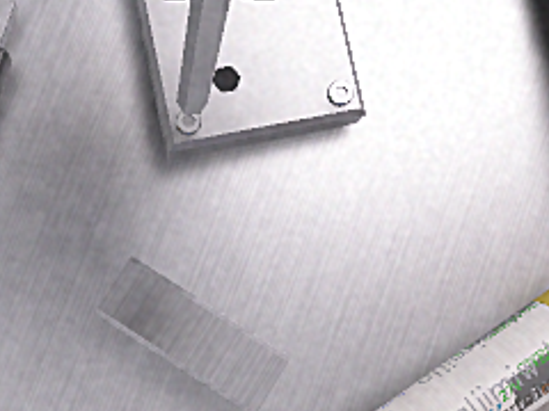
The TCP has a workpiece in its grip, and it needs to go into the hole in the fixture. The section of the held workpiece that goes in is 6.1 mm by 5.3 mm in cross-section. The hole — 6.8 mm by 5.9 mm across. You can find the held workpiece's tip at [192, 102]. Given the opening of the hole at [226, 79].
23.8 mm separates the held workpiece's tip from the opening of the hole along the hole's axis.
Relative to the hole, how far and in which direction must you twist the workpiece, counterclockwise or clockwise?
Twist it 11.1° counterclockwise.
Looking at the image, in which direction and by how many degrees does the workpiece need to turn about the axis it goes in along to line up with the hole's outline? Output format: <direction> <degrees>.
counterclockwise 11.1
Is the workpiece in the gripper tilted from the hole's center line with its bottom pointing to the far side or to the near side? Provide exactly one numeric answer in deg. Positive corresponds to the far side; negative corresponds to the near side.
-9.7
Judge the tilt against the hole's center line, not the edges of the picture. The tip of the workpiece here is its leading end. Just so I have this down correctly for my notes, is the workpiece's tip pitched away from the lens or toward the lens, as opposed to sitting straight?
Toward
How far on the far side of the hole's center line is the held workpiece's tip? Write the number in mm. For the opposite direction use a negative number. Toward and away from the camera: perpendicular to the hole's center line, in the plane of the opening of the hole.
-14.3
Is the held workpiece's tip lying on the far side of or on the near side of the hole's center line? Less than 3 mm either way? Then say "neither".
near side
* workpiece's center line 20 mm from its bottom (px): [201, 52]
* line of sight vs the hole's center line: 18.2°
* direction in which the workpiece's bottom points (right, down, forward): [-0.02, 0.29, 0.96]
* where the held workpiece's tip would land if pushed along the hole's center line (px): [185, 131]
